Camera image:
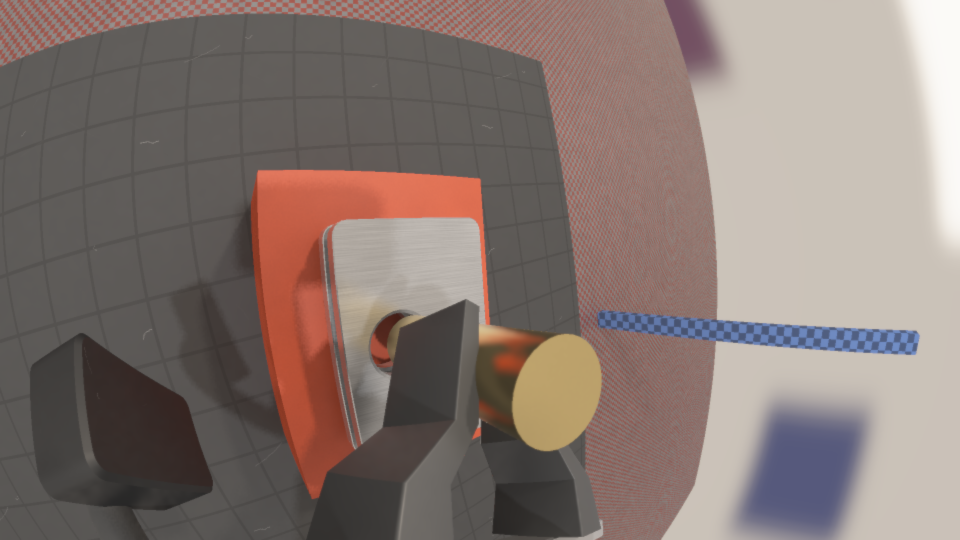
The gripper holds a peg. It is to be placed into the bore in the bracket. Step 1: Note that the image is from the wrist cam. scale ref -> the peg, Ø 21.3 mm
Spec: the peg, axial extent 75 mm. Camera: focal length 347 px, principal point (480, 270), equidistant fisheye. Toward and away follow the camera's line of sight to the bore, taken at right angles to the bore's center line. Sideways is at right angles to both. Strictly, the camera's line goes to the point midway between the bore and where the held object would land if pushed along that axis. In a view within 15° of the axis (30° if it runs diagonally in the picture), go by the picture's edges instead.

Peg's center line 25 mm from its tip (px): (443, 355)
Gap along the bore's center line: 0.006 m
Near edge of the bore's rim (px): (374, 334)
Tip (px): (415, 344)
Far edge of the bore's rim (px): (428, 356)
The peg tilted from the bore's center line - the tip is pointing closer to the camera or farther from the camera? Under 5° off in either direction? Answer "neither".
Farther
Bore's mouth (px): (402, 345)
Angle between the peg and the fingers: 64.1°
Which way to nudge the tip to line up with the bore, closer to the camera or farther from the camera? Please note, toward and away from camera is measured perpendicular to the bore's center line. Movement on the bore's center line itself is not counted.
Closer
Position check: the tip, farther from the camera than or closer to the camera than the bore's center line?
Farther
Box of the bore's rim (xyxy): [371, 312, 430, 377]
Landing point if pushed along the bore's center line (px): (407, 341)
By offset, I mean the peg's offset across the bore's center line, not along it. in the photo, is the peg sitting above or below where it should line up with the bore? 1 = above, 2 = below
1
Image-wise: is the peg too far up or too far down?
Too far up
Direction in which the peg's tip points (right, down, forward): [-0.50, 0.07, 0.86]
